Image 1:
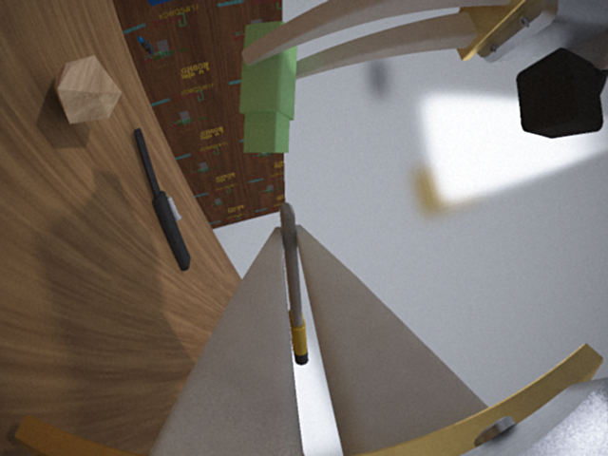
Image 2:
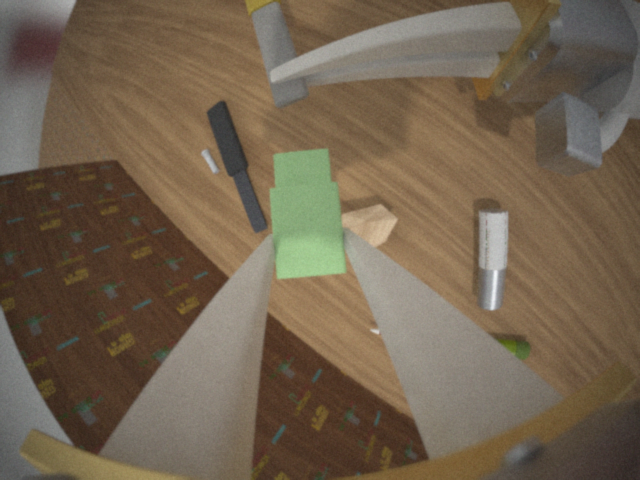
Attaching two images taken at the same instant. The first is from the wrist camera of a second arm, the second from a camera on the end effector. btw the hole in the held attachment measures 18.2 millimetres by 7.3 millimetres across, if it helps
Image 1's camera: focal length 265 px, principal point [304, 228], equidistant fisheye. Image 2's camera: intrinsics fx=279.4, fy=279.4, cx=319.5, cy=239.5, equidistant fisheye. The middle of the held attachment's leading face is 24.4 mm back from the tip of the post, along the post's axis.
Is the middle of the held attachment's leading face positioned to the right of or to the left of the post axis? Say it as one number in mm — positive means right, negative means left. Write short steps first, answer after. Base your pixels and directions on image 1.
Leading end at [267, 152], post at [286, 207]
Gap along the axis ≈ 24.4 mm
Pushed straight on, it lands at [272, 205]
Its miss has a component of 13.3 px left
Scale that way ≈ 2.24 px/mm
Offset = 13.3 / 2.24 = 5.9 mm
Final answer: -5.9
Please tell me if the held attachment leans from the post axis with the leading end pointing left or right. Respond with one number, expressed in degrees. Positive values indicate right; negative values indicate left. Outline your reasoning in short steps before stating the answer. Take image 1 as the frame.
Leading end at [267, 152]
30 mm back along its center line: [270, 84]
If it were straight, that would be at [262, 83]
The difference has a component of 7.9 px right
At about 2.39 px/mm, that's 7.9 / 2.39 = 3.3 mm
Its tail end leans asin(3.3 / 30) = 6° that way, so its leading end points left
Final answer: -6
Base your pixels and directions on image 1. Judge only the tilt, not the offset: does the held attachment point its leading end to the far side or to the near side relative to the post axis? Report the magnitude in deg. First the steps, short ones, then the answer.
If it were straight, the held attachment would be seen about 82° from end-on
It's seen about 90° from end-on
Its tail end leans 90 - 82 = 8° to the far side, so its leading end points to the near side
Final answer: near side, 8 degrees
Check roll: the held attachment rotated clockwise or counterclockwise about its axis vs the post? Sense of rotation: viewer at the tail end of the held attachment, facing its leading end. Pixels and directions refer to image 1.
clockwise
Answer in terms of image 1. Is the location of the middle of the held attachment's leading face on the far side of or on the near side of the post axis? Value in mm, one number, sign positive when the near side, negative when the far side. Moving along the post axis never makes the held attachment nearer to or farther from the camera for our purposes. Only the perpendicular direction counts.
-4.5
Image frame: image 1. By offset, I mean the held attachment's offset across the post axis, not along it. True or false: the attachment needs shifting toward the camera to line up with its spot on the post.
True
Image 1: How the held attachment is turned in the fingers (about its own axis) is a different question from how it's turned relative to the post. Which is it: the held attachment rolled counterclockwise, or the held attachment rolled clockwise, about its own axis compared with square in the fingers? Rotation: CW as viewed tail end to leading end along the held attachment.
counterclockwise
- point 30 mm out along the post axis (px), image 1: [281, 139]
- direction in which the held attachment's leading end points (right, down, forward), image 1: [-0.04, 0.96, 0.27]
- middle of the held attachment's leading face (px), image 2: [301, 155]
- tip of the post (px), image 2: [292, 102]
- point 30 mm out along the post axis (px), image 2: [310, 161]
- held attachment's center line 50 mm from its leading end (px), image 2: [311, 265]
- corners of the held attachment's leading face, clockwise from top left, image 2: [273, 153], [328, 148], [327, 157], [277, 162]
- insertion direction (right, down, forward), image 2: [-0.27, -0.96, -0.03]
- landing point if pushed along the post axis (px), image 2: [288, 109]
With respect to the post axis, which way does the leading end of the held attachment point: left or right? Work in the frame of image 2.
right
